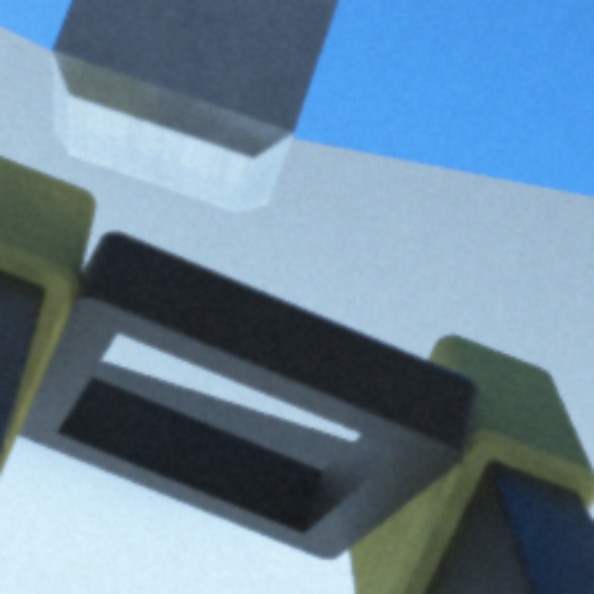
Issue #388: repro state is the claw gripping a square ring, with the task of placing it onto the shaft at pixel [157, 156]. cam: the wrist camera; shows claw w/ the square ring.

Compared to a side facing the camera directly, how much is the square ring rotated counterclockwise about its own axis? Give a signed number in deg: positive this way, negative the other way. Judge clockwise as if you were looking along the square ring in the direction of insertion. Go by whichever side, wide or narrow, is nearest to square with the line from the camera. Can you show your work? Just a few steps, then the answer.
Across its leading end, its midline runs from [64, 302] to [411, 446]
Square to the camera, that would run from [60, 315] to [420, 435]
So it's rolled about 10° clockwise
=> -10
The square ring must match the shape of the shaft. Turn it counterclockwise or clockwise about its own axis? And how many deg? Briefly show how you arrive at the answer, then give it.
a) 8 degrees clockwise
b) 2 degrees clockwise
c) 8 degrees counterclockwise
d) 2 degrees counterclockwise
Across its leading end, its midline runs from [64, 302] to [411, 446]
Matched to the shaft, that would run from [61, 313] to [419, 437]
So it's rolled about 8° clockwise
=> c
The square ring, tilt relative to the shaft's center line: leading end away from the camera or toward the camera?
away
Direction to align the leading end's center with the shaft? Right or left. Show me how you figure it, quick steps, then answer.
Leading end at [239, 375], shaft at [157, 156]
Gap along the axis ≈ 12.8 mm
Pushed straight on, it lands at [294, 207]
Its miss has a component of 146.6 px right
Scale that way ≈ 13.93 px/mm
Offset = 146.6 / 13.93 = 10.5 mm
=> left
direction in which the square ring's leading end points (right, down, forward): [0.29, -0.77, 0.56]
